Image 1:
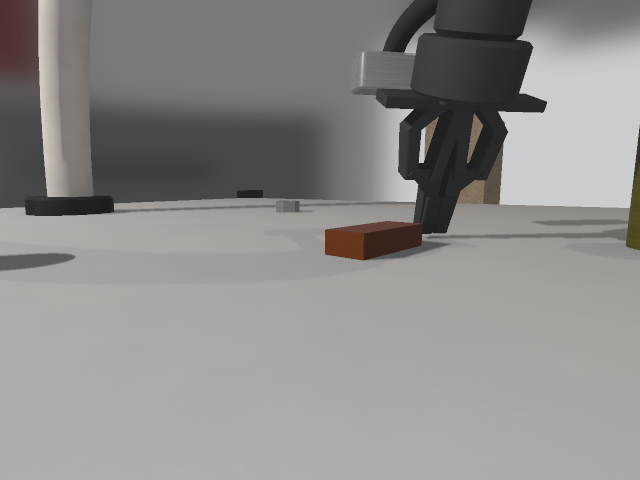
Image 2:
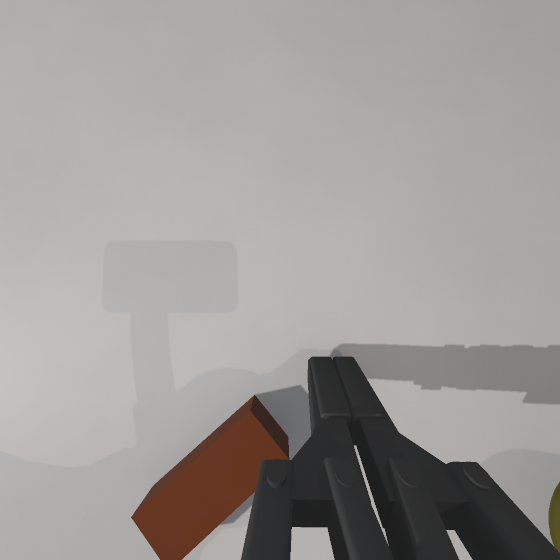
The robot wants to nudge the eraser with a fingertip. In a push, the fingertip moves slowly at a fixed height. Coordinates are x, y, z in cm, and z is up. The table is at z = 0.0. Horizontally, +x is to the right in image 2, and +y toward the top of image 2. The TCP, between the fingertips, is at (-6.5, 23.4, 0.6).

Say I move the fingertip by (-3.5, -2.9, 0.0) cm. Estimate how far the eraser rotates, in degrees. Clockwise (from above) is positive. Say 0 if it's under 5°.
0
